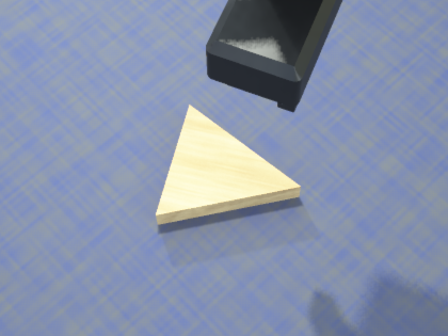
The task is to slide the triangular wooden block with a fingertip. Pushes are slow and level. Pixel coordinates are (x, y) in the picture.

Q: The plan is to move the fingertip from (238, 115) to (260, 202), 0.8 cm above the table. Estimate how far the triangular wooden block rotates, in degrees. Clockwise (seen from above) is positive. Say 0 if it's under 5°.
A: 29

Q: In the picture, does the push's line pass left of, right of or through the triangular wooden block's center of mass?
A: Right of it

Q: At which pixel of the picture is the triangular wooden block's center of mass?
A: (215, 173)
